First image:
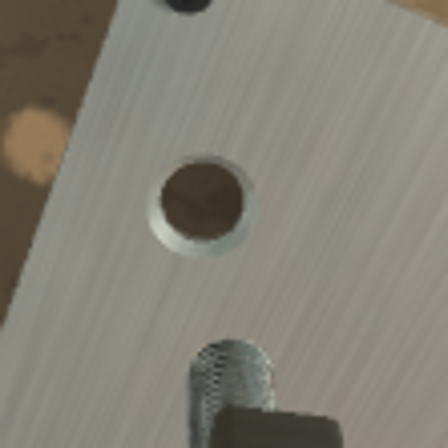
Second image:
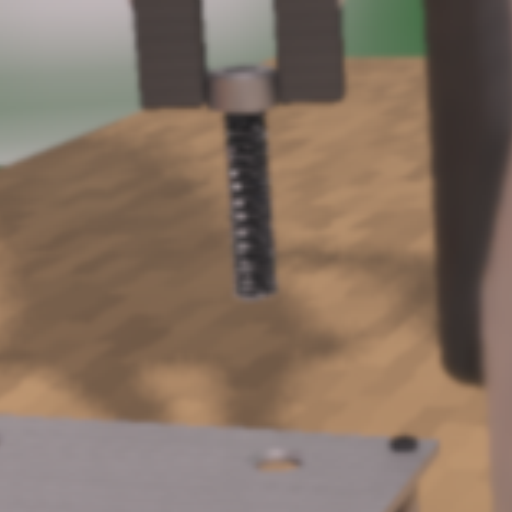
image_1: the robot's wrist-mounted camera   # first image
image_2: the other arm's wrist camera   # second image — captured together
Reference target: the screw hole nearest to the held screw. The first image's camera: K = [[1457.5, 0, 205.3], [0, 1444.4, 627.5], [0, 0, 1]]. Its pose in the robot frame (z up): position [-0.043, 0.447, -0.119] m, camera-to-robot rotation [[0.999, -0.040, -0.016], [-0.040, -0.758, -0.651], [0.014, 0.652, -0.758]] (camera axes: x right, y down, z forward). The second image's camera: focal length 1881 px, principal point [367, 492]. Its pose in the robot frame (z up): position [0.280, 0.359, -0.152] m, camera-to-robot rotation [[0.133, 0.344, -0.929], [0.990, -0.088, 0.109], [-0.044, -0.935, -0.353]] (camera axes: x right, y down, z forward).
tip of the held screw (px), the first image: [231, 374]
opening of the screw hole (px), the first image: [202, 207]
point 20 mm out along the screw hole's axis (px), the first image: [205, 296]
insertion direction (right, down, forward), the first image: [-0.01, -0.65, 0.76]
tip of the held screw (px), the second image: [256, 294]
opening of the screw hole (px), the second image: [278, 459]
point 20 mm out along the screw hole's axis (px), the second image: [271, 353]
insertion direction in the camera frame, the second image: [0.04, 0.93, 0.35]
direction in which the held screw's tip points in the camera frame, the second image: [0.04, 0.93, 0.35]
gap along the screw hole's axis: 31 mm
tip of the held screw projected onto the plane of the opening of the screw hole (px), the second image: [268, 464]
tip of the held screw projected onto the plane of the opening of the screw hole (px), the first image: [223, 224]
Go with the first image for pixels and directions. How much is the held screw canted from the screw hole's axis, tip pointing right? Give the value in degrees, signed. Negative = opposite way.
0.0
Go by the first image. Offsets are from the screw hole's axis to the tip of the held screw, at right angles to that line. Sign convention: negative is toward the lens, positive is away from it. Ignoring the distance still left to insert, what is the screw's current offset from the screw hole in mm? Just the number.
2
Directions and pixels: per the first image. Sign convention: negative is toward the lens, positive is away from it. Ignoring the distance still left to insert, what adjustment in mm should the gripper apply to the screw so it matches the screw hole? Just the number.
-2
